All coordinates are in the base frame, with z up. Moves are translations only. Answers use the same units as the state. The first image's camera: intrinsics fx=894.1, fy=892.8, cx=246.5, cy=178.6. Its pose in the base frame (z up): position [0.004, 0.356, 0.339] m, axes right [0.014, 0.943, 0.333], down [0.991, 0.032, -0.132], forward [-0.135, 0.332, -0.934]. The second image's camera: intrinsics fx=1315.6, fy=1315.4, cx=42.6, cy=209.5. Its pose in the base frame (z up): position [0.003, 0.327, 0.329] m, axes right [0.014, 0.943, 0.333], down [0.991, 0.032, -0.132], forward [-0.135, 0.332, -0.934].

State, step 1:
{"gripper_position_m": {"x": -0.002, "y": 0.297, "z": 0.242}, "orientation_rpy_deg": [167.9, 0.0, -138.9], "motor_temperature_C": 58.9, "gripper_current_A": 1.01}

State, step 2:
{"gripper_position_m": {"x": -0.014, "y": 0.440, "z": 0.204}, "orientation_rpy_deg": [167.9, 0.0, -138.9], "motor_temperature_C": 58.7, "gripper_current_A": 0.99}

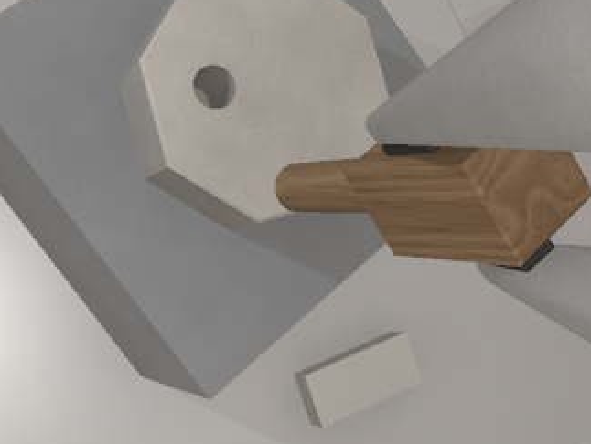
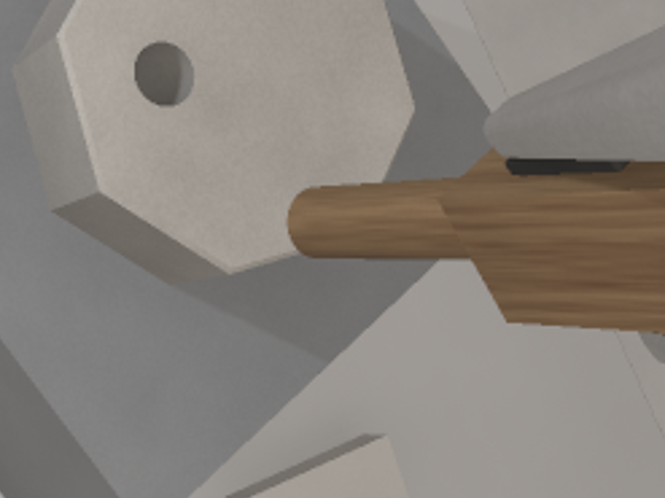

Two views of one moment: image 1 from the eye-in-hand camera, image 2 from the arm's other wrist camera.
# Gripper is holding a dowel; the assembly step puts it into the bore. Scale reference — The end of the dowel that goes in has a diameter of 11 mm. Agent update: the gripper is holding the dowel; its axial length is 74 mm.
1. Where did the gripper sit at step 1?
{"x": -0.002, "y": 0.297, "z": 0.242}

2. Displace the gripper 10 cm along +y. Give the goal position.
{"x": -0.014, "y": 0.540, "z": 0.204}
